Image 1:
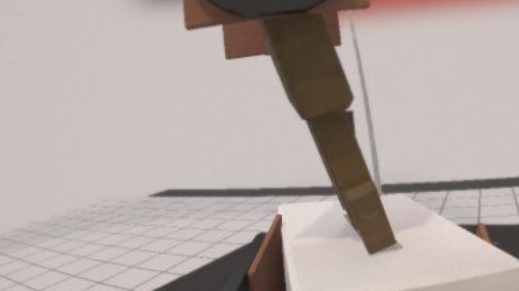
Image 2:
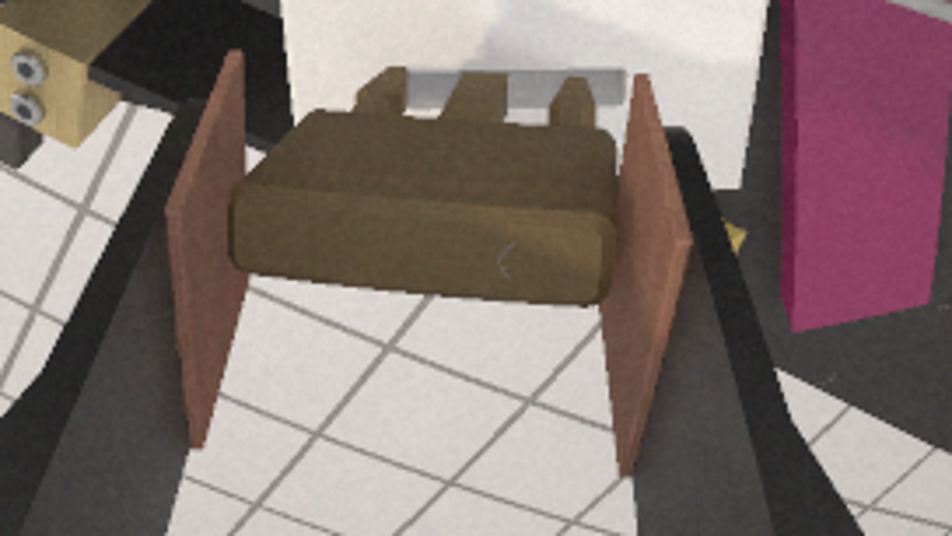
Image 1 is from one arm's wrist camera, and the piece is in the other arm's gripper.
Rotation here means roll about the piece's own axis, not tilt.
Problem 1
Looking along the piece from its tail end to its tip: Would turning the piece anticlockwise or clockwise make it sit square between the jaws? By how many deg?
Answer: clockwise, 2°

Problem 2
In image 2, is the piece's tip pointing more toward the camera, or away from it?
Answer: away
